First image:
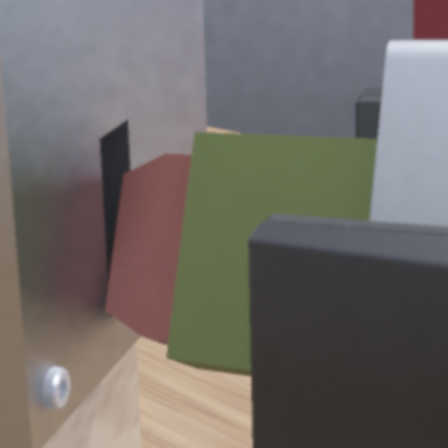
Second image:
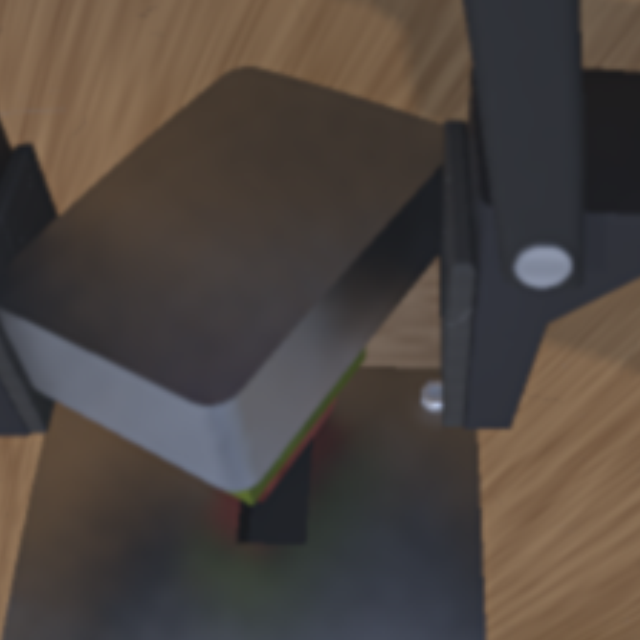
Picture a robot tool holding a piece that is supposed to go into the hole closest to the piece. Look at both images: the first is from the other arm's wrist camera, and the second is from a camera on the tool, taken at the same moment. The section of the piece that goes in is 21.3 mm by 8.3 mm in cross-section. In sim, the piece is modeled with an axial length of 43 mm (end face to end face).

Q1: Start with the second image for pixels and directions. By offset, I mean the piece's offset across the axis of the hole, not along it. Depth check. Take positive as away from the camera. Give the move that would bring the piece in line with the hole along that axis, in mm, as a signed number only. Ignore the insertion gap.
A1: -3.6

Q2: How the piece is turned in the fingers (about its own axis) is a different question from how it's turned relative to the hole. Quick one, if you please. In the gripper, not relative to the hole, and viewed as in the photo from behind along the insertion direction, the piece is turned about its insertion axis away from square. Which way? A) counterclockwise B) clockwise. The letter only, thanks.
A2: B

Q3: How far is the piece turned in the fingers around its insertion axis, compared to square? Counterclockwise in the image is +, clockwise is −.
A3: -30.3°

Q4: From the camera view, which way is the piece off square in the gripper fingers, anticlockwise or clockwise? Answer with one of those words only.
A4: clockwise

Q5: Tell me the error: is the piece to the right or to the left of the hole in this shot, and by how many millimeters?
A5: To the right, 0.7 millimeters

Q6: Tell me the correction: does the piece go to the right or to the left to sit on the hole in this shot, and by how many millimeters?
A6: To the left, 0.7 millimeters

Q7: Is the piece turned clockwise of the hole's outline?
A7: Yes.
